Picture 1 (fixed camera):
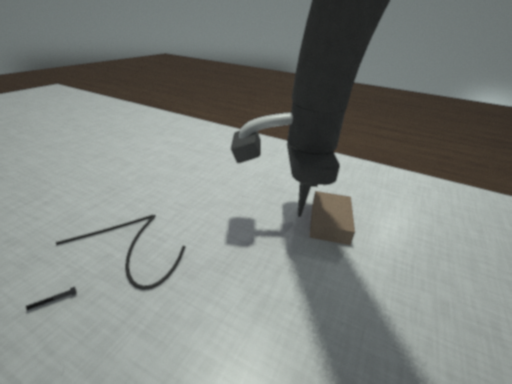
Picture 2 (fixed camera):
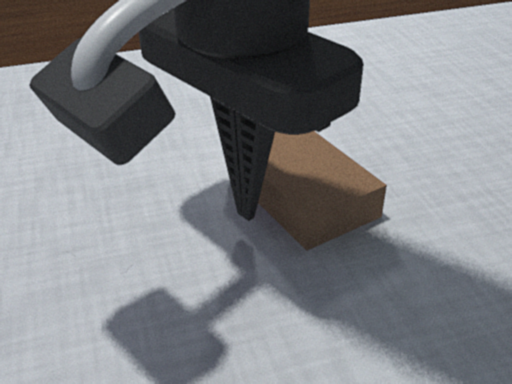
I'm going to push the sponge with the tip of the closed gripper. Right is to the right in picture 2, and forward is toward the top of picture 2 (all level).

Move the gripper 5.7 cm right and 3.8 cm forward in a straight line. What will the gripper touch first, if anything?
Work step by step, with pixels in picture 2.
Path of the gripper's tip: (245, 215) to (331, 179)
Height above the table: 1.0 cm to 1.0 cm
After 1.5 cm, a finger hits the sponge at (279, 190).
Answer: The sponge
